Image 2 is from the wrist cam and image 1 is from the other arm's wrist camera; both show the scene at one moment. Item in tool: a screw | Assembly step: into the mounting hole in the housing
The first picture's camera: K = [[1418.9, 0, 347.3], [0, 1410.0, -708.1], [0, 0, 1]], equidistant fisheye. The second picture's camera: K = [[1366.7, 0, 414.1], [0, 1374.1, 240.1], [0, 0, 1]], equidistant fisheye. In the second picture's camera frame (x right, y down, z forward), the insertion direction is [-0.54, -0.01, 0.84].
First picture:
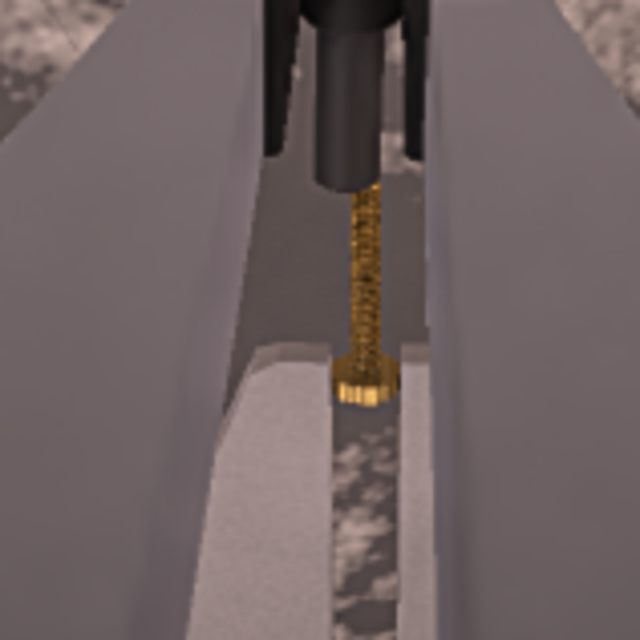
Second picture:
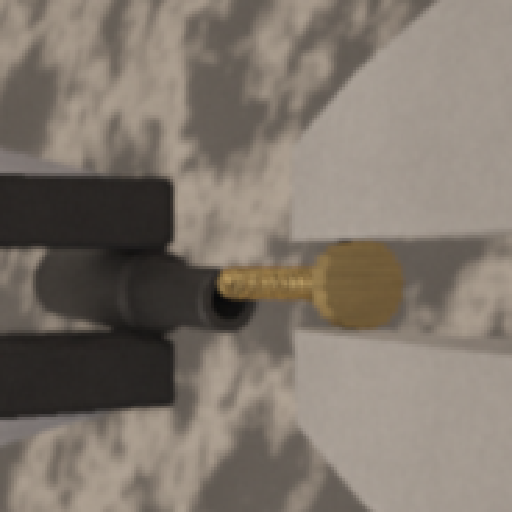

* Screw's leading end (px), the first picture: (365, 181)
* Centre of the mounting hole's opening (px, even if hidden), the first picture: (346, 179)
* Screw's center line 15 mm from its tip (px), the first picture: (365, 306)
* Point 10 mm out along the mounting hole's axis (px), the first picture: (344, 263)
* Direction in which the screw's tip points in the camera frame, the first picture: [0.00, -0.99, 0.14]
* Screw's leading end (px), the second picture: (232, 281)
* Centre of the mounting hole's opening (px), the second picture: (229, 300)
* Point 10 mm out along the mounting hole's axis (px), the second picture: (277, 306)
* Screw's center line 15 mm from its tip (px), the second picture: (304, 283)
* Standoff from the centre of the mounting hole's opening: 0 mm
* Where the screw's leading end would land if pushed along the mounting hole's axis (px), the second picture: (231, 281)
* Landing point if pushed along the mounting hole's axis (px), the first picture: (365, 179)
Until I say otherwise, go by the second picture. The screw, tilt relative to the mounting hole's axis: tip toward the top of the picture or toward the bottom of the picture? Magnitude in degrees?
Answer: Down, 1 degree
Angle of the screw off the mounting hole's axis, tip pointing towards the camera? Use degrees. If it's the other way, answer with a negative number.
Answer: -2
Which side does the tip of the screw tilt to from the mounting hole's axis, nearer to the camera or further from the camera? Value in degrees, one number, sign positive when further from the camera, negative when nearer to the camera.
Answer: 2
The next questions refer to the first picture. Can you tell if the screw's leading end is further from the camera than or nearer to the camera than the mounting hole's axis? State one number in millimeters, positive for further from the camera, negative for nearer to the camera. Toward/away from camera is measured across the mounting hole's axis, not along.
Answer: 0
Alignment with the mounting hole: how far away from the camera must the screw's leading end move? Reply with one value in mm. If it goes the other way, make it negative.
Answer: 0
